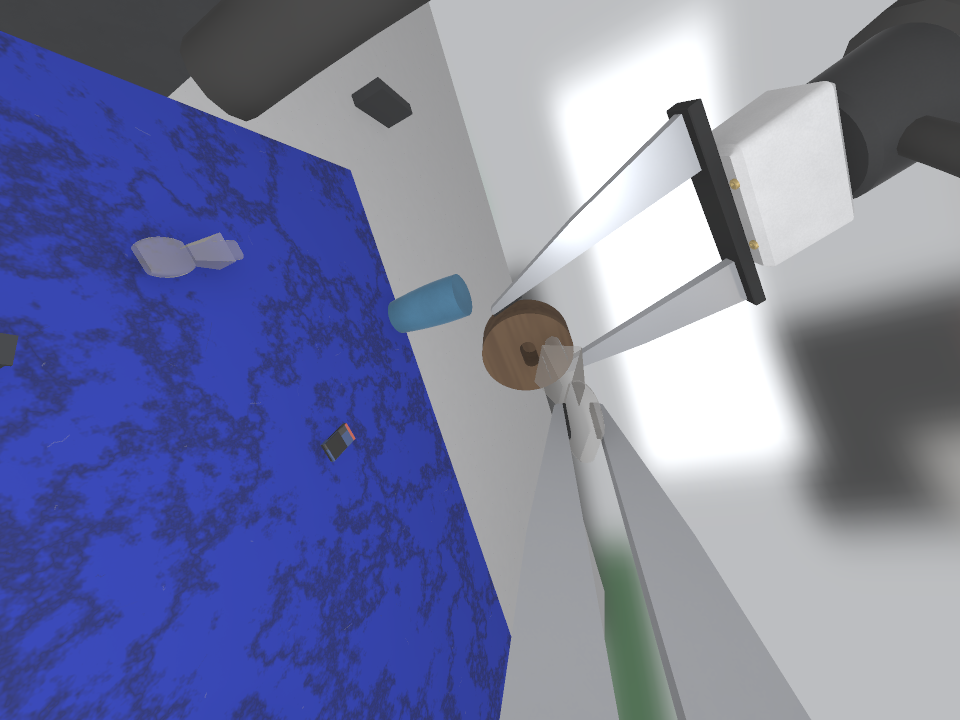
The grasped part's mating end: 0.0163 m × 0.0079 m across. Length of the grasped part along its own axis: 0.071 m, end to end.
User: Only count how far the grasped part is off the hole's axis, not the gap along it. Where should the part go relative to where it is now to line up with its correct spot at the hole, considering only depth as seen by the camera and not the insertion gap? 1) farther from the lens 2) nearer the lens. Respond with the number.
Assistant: 1

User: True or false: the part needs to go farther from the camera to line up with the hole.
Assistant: True

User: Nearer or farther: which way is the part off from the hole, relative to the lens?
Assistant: Nearer

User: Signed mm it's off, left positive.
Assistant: -12 mm

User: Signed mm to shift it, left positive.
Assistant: 12 mm

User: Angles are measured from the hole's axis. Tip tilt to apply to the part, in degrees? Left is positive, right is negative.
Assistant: -6°

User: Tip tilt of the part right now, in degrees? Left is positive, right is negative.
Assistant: +6°

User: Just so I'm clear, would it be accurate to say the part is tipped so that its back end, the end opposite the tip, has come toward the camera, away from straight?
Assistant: No

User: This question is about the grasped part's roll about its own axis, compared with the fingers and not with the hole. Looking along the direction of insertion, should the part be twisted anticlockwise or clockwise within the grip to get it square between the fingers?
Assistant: anticlockwise

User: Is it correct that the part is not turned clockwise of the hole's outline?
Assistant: No

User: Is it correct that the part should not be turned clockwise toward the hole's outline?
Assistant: Yes

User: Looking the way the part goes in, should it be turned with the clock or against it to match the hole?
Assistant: Against it
